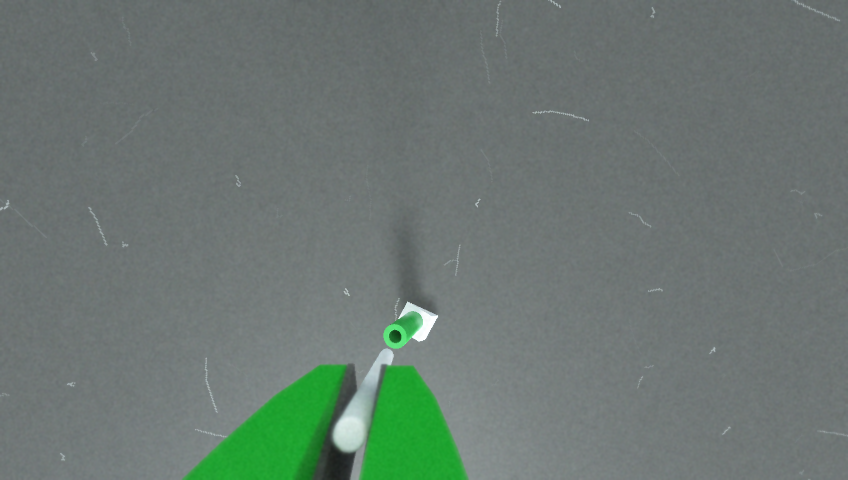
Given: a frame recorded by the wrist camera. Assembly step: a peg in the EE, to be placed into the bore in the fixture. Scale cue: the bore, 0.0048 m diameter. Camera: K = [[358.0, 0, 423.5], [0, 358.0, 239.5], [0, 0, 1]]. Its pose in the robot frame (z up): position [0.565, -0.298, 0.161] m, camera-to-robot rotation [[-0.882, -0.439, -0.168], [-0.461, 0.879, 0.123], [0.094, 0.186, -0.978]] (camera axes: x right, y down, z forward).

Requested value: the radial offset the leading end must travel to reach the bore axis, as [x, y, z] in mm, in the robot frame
[2.3, -2.1, -0.9]
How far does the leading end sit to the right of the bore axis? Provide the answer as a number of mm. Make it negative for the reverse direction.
+1.2
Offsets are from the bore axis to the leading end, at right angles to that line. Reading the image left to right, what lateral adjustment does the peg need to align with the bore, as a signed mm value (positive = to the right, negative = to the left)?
-1.2 mm
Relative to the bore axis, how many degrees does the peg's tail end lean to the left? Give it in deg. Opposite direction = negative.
-16
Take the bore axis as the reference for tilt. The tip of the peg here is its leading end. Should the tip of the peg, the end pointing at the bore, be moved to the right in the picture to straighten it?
Yes
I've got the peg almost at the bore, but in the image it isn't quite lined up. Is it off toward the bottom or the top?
bottom
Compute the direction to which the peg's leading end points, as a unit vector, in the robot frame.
[-0.21, 0.28, -0.94]
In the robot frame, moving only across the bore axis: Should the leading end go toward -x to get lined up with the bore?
no
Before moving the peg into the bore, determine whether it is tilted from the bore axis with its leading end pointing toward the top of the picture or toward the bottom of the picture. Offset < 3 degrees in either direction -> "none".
down
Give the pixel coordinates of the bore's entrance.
(395, 336)
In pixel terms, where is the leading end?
(386, 355)
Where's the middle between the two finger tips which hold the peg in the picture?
(370, 396)
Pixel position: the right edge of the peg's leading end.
(393, 355)
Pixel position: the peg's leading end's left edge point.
(379, 355)
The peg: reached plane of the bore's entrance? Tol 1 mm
no
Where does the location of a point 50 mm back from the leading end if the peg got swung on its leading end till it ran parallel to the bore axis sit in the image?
(295, 439)
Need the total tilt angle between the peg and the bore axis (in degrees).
19 degrees
